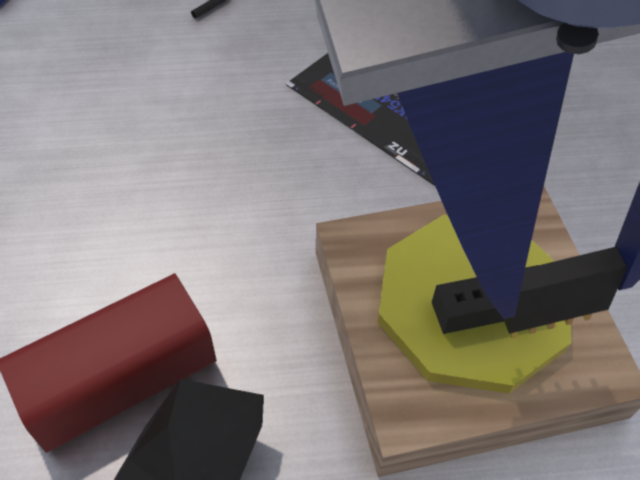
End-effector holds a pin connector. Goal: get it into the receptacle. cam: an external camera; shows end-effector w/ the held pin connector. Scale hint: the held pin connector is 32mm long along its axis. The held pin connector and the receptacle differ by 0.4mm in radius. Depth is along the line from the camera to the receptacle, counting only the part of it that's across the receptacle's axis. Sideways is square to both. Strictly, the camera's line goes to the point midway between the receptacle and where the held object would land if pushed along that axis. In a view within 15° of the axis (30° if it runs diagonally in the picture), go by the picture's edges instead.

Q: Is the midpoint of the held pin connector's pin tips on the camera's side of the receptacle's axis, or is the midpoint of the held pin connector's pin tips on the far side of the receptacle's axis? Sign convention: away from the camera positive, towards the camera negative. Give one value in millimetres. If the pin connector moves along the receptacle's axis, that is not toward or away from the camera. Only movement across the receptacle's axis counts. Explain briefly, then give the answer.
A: Lower end at [549, 326], receptacle at [494, 290]
Gap along the axis ≈ 2.9 mm
Pushed straight in, it lands at [546, 331]
Its miss has a component of 14.4 px towards the camera
Scale that way ≈ 3.02 px/mm
Offset = 14.4 / 3.02 = 4.8 mm
Answer: -4.8
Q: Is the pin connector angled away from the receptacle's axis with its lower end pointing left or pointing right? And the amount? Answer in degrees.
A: 6° right
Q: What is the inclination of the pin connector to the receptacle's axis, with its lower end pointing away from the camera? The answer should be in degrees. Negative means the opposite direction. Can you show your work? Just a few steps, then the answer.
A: If it were straight, the pin connector would be seen about 33° from end-on
It's seen about 26° from end-on
Its tail end leans 33 - 26 = 7° towards the camera, so its lower end points away from the camera
Answer: 7
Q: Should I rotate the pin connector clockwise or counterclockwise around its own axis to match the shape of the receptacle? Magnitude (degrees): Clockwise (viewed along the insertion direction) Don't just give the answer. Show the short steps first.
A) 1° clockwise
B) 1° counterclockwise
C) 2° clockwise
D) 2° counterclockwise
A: Across its lower end, its midline runs from [510, 336] to [589, 316]
Matched to the receptacle, that would run from [510, 337] to [588, 315]
So it's rolled about 2° clockwise
Answer: D
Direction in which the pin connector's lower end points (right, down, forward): [0.13, 0.52, 0.84]
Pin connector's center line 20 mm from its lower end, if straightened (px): [571, 288]
